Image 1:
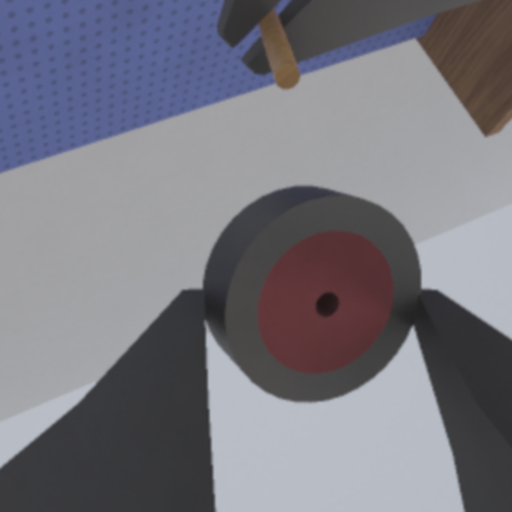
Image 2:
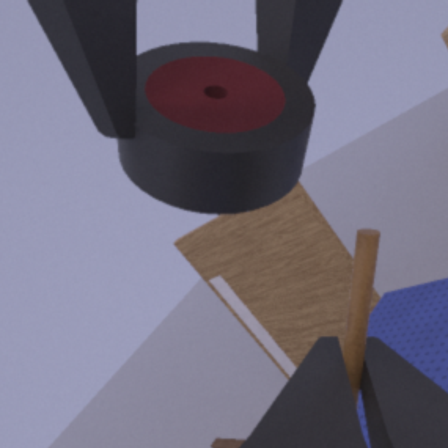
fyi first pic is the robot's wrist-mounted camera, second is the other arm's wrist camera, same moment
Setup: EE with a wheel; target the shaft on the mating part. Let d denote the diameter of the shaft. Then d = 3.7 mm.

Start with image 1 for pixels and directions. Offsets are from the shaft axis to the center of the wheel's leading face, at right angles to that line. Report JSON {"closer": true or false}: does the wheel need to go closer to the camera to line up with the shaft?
{"closer": true}
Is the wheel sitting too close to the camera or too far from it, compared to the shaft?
Too far
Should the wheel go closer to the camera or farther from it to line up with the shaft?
Closer
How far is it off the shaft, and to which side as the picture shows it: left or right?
7.3 mm to the left
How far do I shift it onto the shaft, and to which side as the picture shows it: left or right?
7.3 mm to the right
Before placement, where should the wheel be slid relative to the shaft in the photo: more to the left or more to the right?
It should be slid more to the right.
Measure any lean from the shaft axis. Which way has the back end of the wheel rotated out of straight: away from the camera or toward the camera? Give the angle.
Toward the camera, 16°
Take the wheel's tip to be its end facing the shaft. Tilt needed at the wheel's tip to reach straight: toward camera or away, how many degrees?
Toward, 16°
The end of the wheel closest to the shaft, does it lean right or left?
It leans left.
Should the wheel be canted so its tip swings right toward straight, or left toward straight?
Right
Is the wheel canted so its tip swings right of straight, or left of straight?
Left
